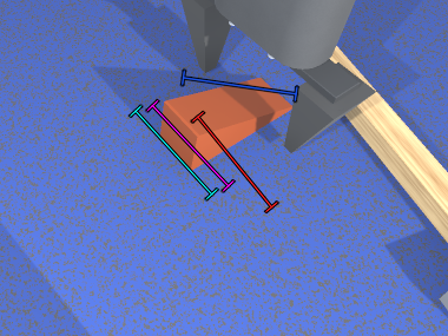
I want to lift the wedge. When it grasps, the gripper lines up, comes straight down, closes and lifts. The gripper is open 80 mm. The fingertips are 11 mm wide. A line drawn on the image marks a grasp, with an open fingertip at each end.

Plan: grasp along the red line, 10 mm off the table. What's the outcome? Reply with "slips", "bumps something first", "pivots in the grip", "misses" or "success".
bumps something first
